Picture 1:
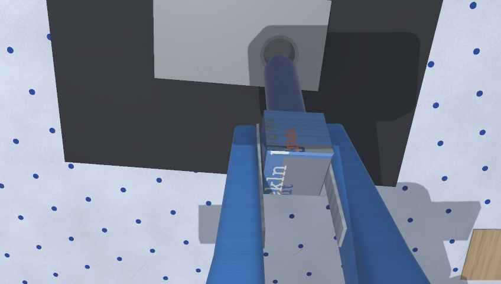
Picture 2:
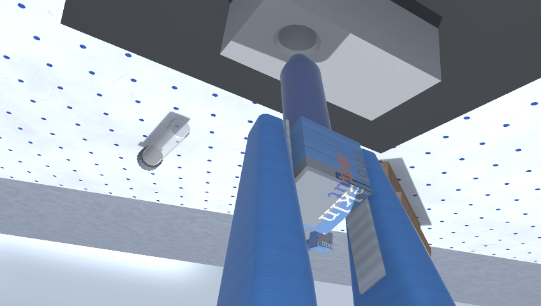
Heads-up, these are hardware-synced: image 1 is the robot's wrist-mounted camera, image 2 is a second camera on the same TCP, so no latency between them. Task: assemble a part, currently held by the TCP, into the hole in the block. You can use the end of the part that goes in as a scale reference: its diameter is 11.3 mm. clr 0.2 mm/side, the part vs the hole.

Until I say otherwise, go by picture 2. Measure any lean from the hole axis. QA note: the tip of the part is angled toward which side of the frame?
Left
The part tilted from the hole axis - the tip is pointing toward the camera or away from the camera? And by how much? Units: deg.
Away, 21°
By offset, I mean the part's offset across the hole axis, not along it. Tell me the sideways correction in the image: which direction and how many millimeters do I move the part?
Left, 1 mm
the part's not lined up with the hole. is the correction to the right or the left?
to the left
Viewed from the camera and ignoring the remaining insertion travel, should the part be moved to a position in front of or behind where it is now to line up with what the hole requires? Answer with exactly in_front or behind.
behind
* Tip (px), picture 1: (278, 61)
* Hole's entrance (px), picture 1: (279, 55)
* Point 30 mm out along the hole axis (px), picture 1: (286, 70)
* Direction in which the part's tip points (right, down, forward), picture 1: [-0.02, -0.69, 0.73]
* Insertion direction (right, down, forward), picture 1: [0.01, -0.37, 0.93]
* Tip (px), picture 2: (298, 63)
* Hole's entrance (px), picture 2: (296, 41)
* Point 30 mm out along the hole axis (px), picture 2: (287, 129)
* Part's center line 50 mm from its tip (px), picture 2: (316, 193)
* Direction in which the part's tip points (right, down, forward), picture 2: [-0.02, -0.69, 0.73]
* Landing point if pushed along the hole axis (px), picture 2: (301, 40)
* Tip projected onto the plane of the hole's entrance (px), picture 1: (277, 58)
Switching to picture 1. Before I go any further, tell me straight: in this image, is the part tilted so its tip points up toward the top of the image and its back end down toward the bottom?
Yes
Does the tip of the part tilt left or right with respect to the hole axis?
Left
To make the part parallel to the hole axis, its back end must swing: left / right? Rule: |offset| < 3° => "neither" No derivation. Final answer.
neither
